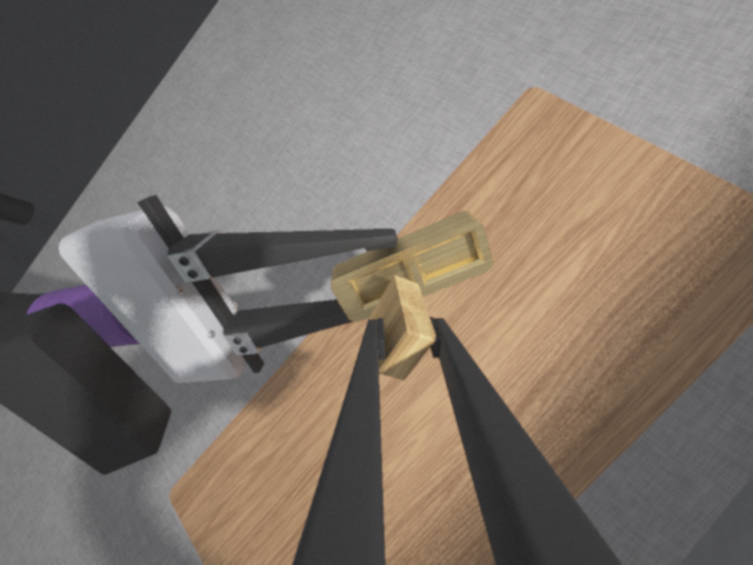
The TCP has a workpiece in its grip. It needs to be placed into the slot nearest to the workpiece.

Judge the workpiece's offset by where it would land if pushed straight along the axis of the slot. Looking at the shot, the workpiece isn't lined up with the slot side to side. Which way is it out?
Right
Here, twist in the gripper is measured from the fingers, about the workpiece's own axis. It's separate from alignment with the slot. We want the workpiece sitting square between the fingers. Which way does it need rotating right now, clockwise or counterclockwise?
It needs rotating counterclockwise, by 26°.
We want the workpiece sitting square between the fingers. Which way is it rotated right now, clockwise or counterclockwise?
Right now it's rotated clockwise, by 26°.
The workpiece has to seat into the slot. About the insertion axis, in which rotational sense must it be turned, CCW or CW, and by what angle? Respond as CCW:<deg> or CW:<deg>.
CW:40
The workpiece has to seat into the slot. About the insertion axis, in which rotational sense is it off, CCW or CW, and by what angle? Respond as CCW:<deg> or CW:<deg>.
CCW:40
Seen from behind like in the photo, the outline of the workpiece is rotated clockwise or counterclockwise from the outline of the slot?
counterclockwise
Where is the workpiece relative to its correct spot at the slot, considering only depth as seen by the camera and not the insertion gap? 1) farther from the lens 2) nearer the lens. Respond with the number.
1
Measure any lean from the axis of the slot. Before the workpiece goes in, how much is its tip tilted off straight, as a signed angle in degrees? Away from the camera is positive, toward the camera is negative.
-4°
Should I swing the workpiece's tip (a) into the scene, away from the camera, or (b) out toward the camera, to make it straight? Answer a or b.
a
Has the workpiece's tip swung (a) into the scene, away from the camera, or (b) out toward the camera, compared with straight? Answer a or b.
b
